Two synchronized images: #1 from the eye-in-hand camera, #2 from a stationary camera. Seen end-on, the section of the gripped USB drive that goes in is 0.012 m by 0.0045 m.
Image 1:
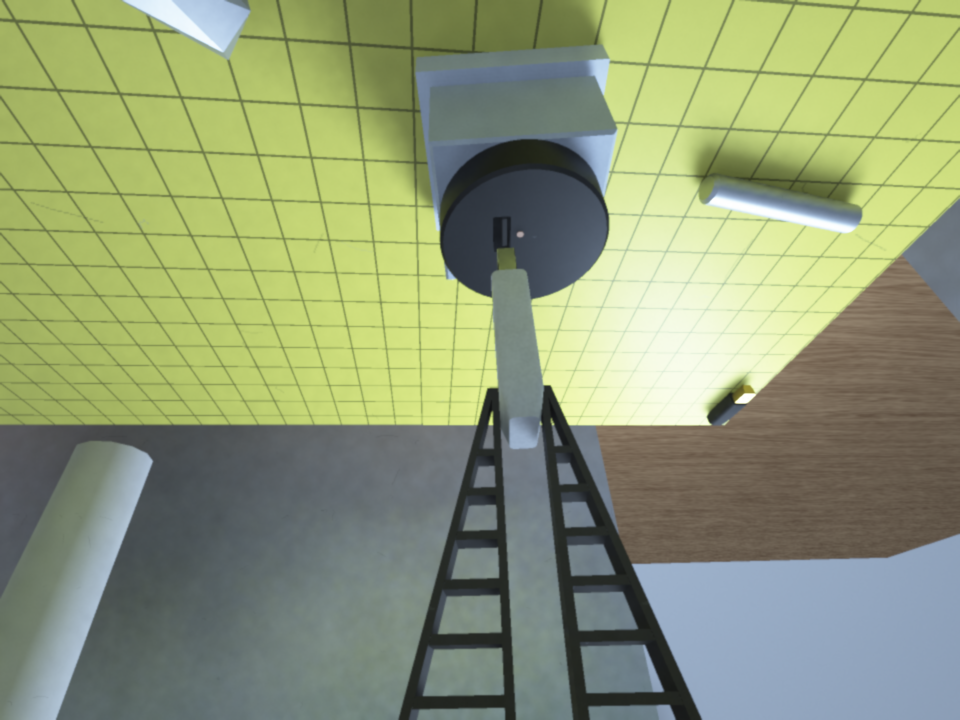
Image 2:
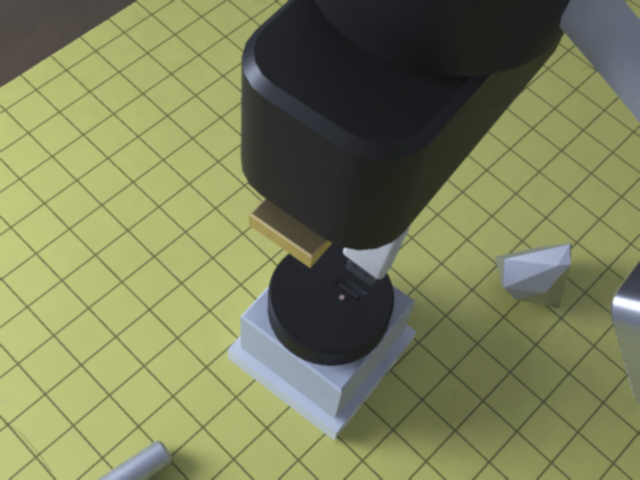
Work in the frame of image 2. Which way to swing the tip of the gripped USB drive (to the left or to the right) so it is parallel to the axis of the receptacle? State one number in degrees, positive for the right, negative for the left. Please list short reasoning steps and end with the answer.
Tip at (361, 273)
10 mm back along its center line: (365, 261)
If it were straight, that would be at (364, 261)
The difference has a component of 1.9 px to the right
At about 2.67 px/mm, that's 1.9 / 2.67 = 0.7 mm
Its rear end leans asin(0.7 / 10) = 4° that way, so its tip points to the left
=> 4
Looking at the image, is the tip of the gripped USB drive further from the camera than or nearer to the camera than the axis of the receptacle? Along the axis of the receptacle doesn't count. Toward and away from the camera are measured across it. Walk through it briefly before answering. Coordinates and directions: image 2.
Image 2: tip at (361, 273), receptacle at (349, 288)
Image 1: tip at (505, 266), receptacle at (501, 234)
Let g be the gap along the axis, d the offset away from image 2's camera, and s the offset to the right in image 2
s ≈ 3.2 mm
In image 2 it looks 6.6 mm out along the axis: 0.45 g + 0.89 d - 0.01 s = 6.6
In image 1 it looks 8.2 mm out along the axis: 0.63 g + 0.26 d - 0.73 s = 8.2
Solving: g = 17.2 mm, d = -1.3 mm
=> Nearer
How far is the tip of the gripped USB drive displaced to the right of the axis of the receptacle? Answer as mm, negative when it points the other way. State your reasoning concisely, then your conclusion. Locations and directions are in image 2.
Tip at (361, 273), receptacle at (349, 288)
Gap along the axis ≈ 17.2 mm
Pushed straight in, it lands at (356, 292)
Its miss has a component of 7.9 px to the right
Scale that way ≈ 2.5 px/mm
Offset = 7.9 / 2.5 = 3.2 mm
=> 3.2
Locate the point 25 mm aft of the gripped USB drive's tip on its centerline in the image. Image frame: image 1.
(513, 334)
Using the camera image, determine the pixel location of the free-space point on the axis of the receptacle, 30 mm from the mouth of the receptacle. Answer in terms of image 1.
(510, 310)
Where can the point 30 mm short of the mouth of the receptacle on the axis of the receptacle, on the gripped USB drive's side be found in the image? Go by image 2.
(357, 252)
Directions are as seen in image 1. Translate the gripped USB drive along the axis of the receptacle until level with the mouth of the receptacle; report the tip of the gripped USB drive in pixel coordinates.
(501, 225)
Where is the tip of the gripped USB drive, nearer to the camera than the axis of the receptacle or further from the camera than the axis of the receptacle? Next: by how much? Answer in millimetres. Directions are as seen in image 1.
3.4 mm nearer
